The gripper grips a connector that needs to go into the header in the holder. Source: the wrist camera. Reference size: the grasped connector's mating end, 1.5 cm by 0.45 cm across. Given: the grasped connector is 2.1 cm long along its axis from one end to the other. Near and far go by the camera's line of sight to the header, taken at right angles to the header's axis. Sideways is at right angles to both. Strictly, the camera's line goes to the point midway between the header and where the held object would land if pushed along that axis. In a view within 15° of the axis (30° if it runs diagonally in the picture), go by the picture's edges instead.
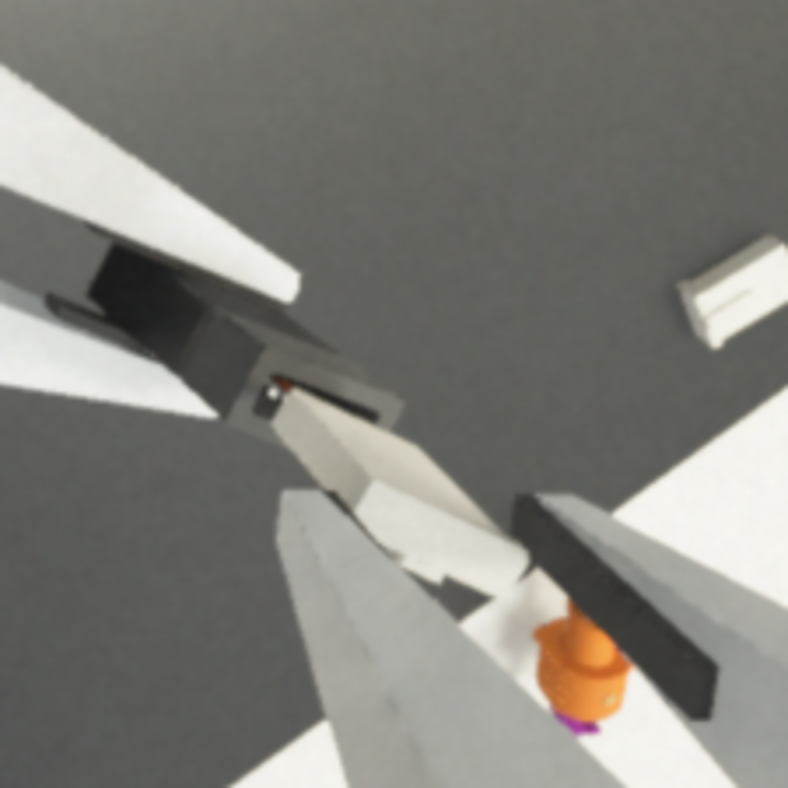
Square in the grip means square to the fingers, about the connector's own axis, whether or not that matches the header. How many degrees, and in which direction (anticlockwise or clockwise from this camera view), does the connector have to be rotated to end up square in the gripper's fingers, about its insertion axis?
24°, anticlockwise
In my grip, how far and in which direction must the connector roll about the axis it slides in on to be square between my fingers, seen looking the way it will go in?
24° counterclockwise
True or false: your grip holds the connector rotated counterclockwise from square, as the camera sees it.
False
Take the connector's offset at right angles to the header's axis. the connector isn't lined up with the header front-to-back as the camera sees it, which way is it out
forward, toward the camera
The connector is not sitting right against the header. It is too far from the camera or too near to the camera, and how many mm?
Too near to the camera, by 2 mm.
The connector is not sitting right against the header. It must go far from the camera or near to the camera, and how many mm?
Far from the camera, by 2 mm.
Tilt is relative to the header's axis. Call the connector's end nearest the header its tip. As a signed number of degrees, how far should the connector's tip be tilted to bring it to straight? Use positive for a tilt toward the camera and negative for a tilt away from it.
+13°
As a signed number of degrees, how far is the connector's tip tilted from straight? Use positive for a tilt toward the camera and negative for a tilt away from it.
-13°
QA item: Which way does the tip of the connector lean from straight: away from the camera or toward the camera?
The tip leans 13° away from the camera.
